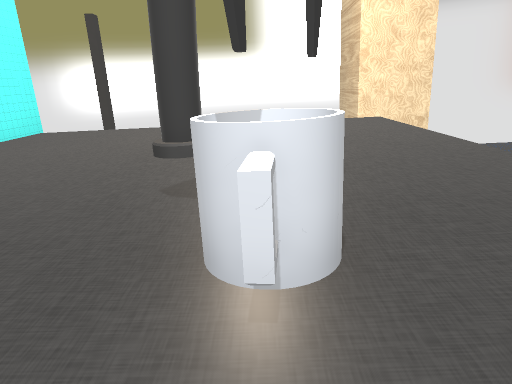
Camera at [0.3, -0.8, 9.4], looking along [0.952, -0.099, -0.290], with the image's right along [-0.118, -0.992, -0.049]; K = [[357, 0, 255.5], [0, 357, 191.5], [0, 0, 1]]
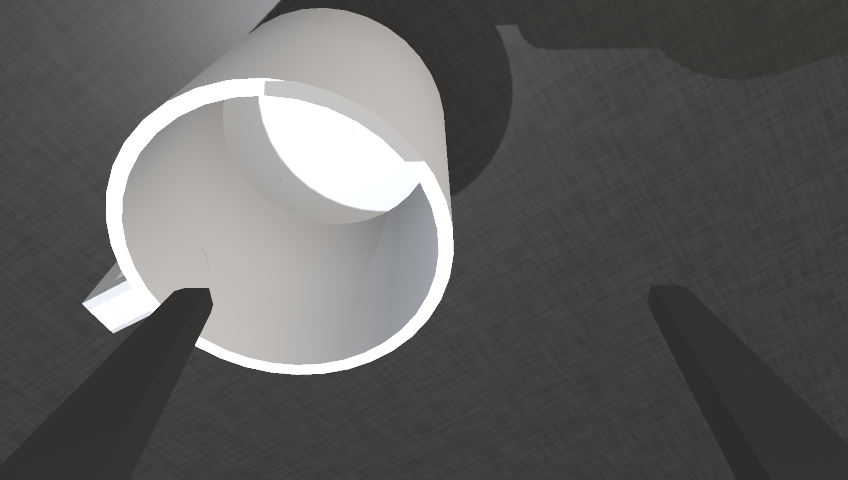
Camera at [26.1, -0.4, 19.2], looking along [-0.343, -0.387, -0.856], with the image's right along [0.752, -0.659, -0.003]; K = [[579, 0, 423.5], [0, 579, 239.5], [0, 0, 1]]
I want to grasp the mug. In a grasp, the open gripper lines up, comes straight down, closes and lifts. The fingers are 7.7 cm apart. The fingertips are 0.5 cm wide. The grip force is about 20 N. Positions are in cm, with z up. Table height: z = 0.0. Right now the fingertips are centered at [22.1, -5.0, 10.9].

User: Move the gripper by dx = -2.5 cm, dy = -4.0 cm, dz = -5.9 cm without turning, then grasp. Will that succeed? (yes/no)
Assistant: no

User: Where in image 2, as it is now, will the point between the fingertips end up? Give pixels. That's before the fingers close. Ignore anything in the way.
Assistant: [451, 302]

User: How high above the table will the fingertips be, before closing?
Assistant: 5.0 cm

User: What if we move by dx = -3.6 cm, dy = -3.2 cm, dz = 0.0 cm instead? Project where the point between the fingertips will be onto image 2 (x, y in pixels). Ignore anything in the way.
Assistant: [400, 471]

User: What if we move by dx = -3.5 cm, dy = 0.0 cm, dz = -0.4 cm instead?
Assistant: [298, 376]
